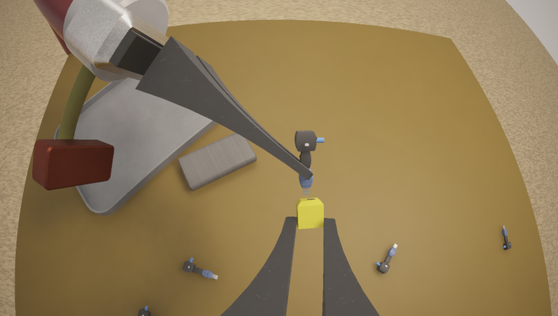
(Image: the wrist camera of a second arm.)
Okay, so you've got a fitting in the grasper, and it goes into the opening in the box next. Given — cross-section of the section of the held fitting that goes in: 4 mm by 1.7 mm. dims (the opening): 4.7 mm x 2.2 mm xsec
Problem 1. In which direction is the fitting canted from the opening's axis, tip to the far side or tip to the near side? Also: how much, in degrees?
Far side, 7°
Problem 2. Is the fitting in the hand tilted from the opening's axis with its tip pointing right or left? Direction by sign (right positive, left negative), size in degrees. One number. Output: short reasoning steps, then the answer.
Tip at (305, 194)
30 mm back along its center line: (305, 144)
If it were straight, that would be at (304, 143)
The difference has a component of 0.9 px right
At about 1.77 px/mm, that's 0.9 / 1.77 = 0.5 mm
Its tail end leans asin(0.5 / 30) = 1° that way, so its tip points left
Final answer: -1
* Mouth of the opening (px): (310, 199)
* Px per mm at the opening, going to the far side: 0.4
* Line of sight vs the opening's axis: 75°
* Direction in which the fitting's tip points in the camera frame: [0.04, 0.98, 0.22]
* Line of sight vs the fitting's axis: 70°
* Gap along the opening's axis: 2.6 mm
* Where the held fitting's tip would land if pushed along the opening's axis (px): (306, 199)
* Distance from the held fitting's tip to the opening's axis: 2.8 mm
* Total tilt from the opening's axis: 7°
